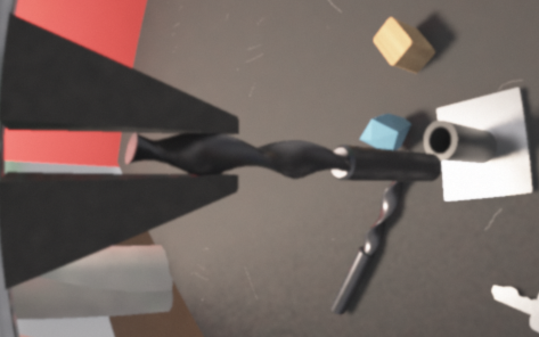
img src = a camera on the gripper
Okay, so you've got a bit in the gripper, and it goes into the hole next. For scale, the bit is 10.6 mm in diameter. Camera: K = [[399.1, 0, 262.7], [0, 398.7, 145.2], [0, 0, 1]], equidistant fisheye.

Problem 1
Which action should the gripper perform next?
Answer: Move the bit 11 mm toward the top of the picture and 3 mm away from the viewer. Then push it straight in.
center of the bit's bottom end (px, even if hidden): (431, 167)
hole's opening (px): (440, 140)
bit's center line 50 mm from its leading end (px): (338, 162)
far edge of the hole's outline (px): (429, 139)
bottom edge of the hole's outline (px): (438, 153)
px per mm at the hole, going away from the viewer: 2.0
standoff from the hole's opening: 9 mm
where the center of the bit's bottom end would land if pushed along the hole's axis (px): (443, 168)
